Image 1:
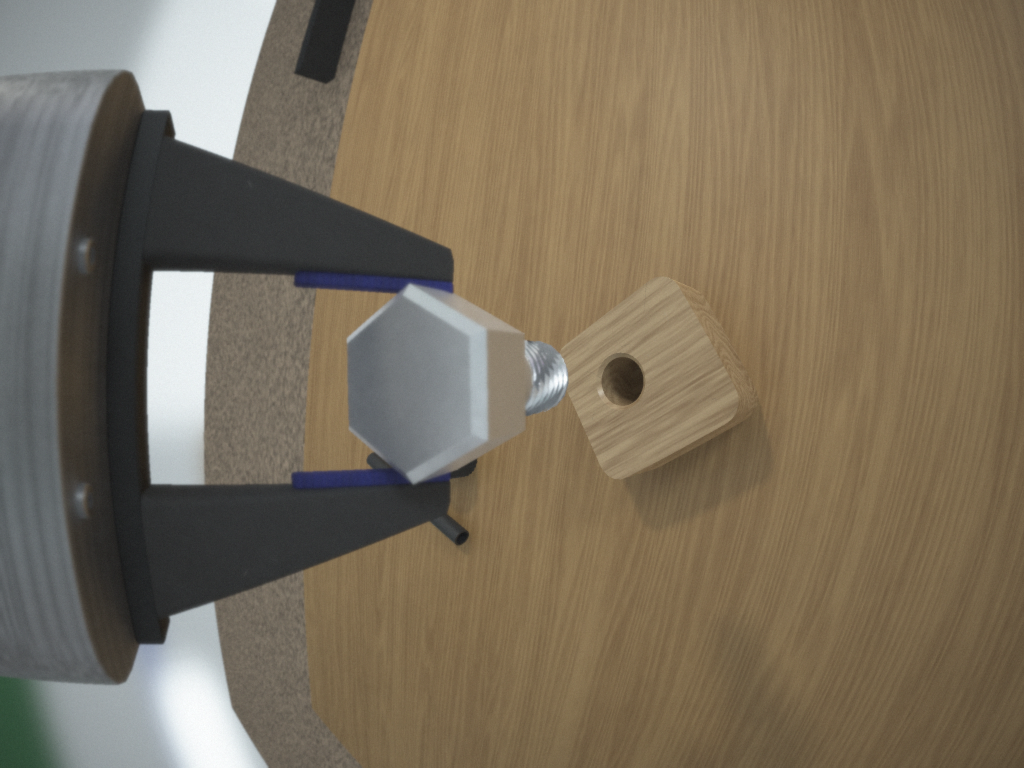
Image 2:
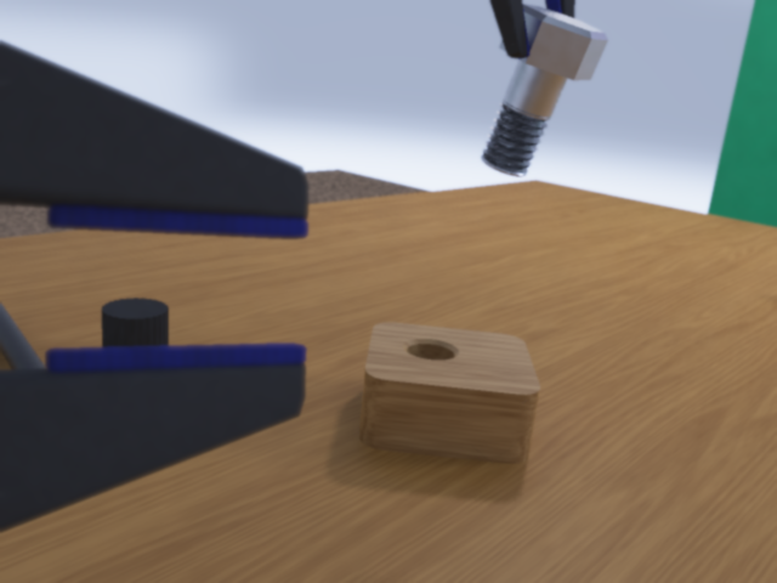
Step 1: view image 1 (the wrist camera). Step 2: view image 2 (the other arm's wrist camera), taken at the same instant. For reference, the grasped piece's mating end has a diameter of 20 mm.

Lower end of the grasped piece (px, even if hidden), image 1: [536, 377]
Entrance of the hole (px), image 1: [620, 381]
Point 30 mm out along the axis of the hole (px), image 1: [580, 380]
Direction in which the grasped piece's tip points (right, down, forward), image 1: [0.45, -0.03, 0.89]
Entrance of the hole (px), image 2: [431, 349]
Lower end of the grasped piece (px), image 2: [503, 166]
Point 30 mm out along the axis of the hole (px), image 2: [438, 283]
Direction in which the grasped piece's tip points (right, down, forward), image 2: [-0.30, 0.84, 0.45]
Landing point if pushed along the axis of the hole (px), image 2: [475, 362]
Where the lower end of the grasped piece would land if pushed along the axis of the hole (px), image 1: [665, 379]
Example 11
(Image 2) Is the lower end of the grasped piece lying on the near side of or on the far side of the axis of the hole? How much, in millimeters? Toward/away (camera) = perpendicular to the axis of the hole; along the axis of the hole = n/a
Near side, 8.6 mm
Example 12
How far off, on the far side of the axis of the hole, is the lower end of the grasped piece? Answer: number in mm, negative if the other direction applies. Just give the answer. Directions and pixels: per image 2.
-8.6
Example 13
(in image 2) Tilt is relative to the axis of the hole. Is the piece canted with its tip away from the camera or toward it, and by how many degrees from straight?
Tip away from the camera, 9°
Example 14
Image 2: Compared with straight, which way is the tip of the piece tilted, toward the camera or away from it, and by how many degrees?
Away from the camera, 9°
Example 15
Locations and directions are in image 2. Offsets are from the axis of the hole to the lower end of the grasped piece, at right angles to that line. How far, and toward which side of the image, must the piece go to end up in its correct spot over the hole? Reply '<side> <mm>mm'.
left 19.8mm
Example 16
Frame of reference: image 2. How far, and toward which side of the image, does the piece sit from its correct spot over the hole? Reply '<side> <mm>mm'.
right 19.8mm
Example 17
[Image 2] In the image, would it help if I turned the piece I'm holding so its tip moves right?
Yes
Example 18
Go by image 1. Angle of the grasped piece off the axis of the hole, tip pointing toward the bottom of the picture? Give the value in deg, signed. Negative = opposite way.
-2
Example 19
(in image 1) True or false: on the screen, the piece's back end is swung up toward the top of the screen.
False
